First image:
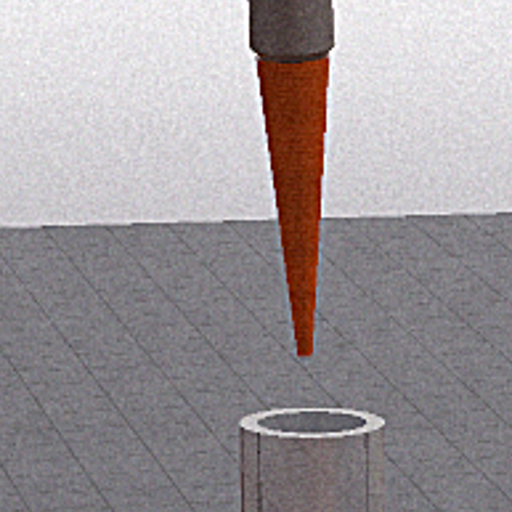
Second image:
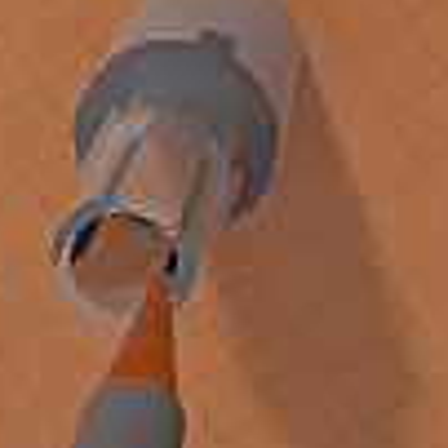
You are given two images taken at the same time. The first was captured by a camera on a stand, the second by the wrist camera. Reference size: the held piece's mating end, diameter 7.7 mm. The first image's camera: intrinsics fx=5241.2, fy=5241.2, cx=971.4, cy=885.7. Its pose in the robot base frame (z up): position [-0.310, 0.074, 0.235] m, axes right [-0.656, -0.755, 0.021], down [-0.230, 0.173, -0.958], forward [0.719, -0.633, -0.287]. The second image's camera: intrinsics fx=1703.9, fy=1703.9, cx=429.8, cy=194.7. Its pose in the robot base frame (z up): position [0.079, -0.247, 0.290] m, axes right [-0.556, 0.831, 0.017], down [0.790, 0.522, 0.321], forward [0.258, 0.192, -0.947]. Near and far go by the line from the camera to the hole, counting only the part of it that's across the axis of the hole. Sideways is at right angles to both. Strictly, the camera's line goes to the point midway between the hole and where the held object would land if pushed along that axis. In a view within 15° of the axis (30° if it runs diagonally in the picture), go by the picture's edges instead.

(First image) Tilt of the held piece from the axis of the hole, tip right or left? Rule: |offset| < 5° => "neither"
neither
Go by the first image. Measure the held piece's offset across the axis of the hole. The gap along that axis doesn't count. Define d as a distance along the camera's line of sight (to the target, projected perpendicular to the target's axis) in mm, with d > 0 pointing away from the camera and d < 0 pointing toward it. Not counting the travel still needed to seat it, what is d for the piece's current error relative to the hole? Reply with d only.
-5.4
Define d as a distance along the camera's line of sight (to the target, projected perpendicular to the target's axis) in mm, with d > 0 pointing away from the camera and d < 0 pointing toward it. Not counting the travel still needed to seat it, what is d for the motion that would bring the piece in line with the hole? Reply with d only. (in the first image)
5.4
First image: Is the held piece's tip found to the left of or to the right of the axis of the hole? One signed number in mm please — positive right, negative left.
-0.7
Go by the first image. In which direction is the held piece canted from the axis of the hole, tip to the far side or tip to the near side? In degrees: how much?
Far side, 3°
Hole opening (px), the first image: [312, 422]
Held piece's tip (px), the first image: [304, 355]
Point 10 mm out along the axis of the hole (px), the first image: [310, 329]
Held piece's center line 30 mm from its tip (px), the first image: [293, 72]
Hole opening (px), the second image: [123, 264]
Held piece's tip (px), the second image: [162, 279]
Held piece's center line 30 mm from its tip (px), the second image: [136, 410]
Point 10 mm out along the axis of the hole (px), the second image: [108, 299]
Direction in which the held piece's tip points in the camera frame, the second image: [-0.07, -0.32, 0.94]
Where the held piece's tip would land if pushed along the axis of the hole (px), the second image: [172, 251]
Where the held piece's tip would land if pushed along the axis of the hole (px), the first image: [306, 432]
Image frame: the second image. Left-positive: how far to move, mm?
4.3 mm
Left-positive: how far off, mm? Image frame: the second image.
-4.3 mm
